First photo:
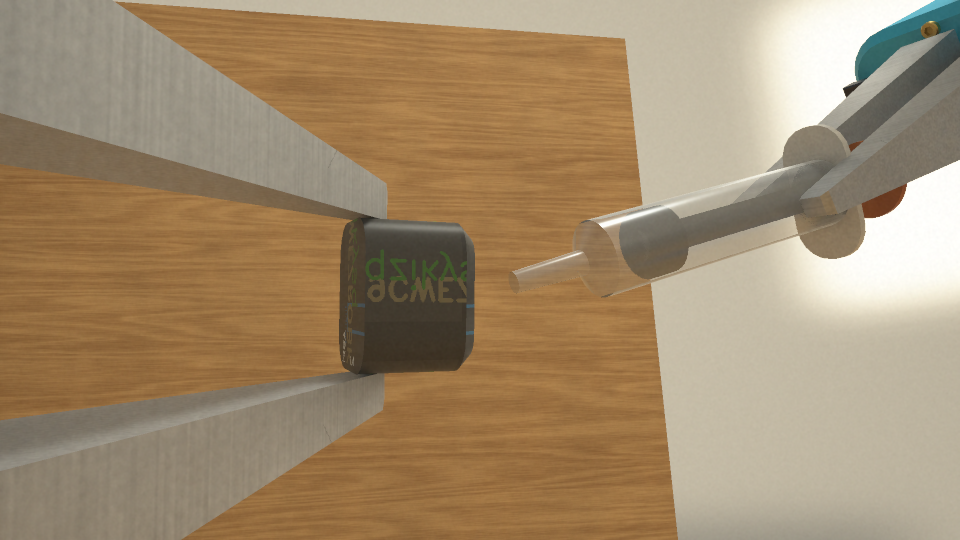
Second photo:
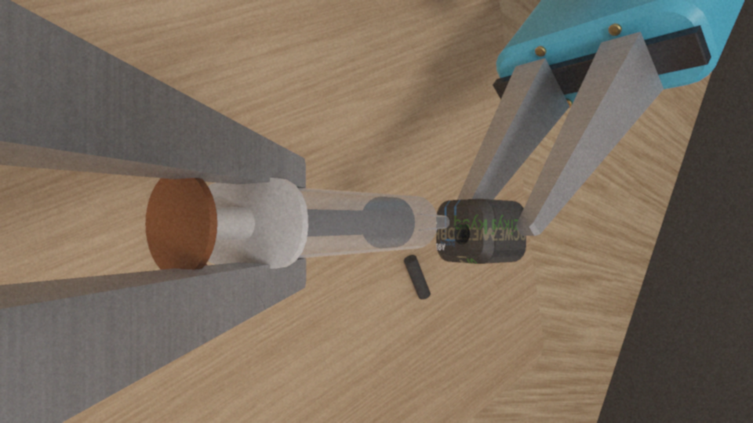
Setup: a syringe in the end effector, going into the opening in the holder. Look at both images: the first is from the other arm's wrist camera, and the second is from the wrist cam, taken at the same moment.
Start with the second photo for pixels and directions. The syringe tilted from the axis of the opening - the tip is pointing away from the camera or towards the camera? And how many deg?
Away, 16°
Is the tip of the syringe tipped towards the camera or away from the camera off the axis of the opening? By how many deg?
Away, 16°
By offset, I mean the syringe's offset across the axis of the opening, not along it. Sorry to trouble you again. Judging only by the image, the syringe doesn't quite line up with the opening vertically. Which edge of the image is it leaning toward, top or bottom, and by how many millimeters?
Top, 3.6 mm
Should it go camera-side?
No.
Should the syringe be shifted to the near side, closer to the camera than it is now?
No
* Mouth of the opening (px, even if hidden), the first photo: (456, 289)
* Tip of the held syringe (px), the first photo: (513, 282)
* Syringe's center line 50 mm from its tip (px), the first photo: (721, 222)
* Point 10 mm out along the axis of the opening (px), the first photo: (506, 290)
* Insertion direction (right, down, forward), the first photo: [-0.93, -0.02, -0.37]
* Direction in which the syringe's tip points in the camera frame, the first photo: [-0.89, 0.25, -0.39]
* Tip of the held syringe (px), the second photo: (443, 222)
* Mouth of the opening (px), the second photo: (461, 233)
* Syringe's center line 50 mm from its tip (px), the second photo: (344, 222)
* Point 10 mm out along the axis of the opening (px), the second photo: (440, 233)
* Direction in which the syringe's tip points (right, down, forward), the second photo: [0.58, 0.01, 0.82]
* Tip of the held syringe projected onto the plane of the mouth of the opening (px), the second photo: (464, 222)
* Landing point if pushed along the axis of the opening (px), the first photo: (463, 281)
